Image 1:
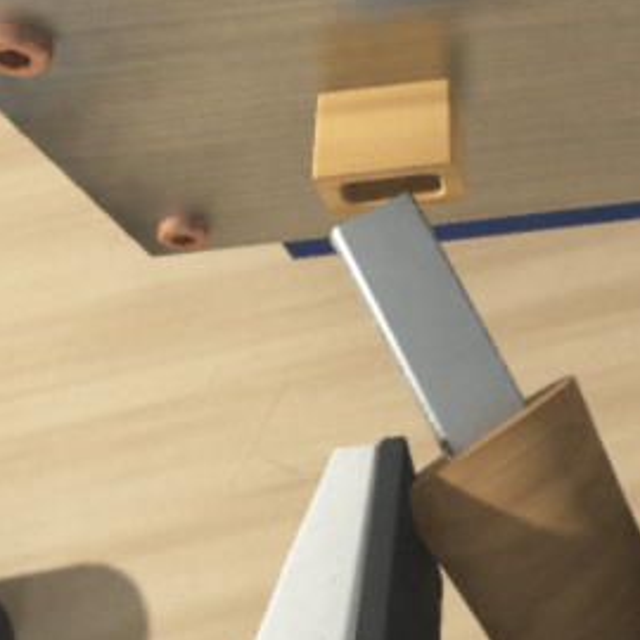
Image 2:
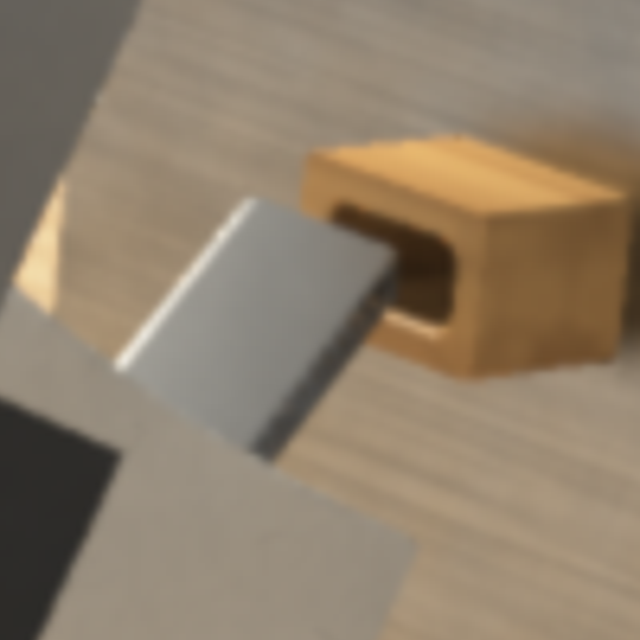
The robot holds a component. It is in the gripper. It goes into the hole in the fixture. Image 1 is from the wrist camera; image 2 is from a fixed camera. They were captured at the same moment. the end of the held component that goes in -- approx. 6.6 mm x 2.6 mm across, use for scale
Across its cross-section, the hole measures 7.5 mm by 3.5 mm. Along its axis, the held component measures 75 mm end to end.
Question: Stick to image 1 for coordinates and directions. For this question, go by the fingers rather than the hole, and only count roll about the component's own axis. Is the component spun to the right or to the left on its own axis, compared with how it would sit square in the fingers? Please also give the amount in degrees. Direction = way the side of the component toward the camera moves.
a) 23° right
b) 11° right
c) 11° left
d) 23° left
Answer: a
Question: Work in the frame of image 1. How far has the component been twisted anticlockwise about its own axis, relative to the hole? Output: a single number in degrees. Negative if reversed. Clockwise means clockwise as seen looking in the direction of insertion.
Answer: -18
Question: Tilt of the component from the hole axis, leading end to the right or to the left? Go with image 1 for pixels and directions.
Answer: left
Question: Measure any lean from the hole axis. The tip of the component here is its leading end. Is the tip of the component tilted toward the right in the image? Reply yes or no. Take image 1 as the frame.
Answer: no
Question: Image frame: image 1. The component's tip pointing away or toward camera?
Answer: toward
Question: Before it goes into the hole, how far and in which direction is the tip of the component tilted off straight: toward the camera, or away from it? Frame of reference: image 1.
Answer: 19° toward the camera
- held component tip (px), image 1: (370, 212)
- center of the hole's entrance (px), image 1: (392, 190)
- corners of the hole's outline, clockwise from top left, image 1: (336, 185), (437, 173), (444, 195), (348, 206)
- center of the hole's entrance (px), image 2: (386, 266)
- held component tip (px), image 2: (323, 248)
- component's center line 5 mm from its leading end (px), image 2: (266, 321)
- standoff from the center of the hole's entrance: 1.9 mm
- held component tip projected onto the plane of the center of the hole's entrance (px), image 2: (362, 243)
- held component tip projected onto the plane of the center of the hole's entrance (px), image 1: (370, 189)
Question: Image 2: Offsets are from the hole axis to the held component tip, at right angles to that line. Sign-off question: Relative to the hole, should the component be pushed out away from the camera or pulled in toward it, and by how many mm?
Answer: In toward the camera, 1.3 mm
